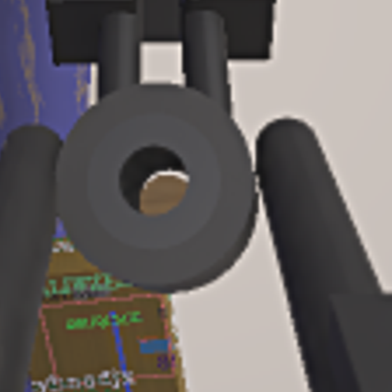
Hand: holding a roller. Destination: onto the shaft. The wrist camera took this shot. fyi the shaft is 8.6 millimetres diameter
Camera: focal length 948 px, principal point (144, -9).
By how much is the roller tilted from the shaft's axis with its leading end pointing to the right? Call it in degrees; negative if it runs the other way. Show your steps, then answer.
Leading end at (169, 201)
10 mm back along its center line: (161, 190)
If it were straight, that would be at (169, 190)
The difference has a component of 8.4 px to the left
At about 7.02 px/mm, that's 8.4 / 7.02 = 1.2 mm
Its rear end leans asin(1.2 / 10) = 7° that way, so its leading end points to the right
Answer: +7
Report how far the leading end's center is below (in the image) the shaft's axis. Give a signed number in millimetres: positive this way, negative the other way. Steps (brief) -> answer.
Leading end at (169, 201), shaft at (167, 202)
Gap along the axis ≈ 1.7 mm
Pushed straight on, it lands at (169, 202)
Its miss has a component of 0.3 px toward the bottom of the picture
Scale that way ≈ 6.59 px/mm
Offset = 0.3 / 6.59 = 0.0 mm
Answer: 0.0
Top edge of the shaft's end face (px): (167, 174)
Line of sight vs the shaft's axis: 8°
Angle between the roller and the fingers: 36°
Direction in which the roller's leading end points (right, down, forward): [0.14, 0.35, 0.92]
